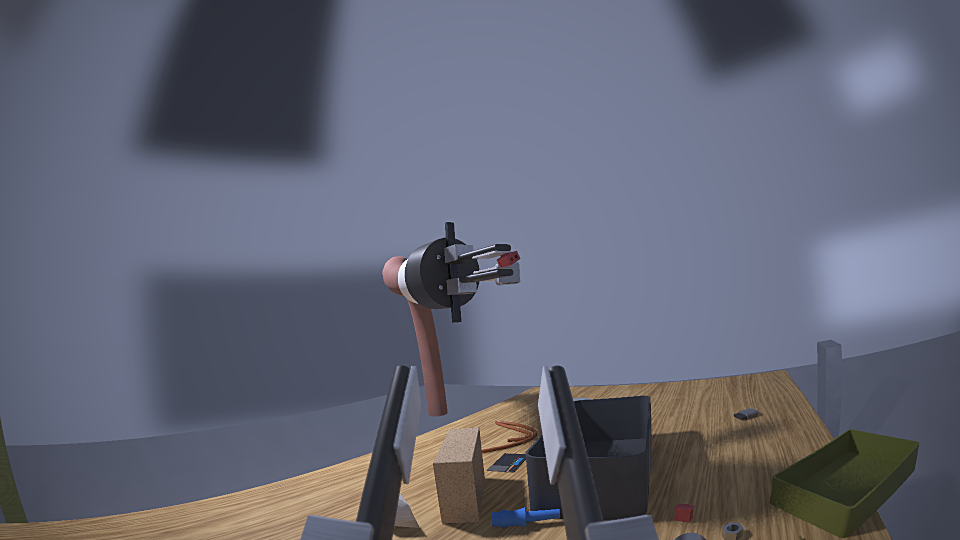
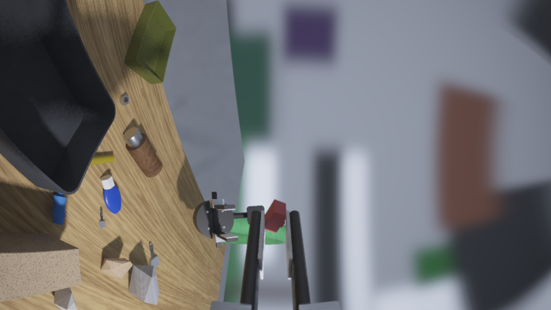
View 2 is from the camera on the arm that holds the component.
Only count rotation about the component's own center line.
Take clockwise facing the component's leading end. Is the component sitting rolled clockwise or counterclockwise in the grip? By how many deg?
26.0° counterclockwise
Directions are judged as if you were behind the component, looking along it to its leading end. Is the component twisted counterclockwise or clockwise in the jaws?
clockwise
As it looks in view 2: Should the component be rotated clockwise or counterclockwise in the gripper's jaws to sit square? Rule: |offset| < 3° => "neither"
counterclockwise
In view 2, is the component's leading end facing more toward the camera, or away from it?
away
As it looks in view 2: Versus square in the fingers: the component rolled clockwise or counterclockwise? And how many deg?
26.0° clockwise
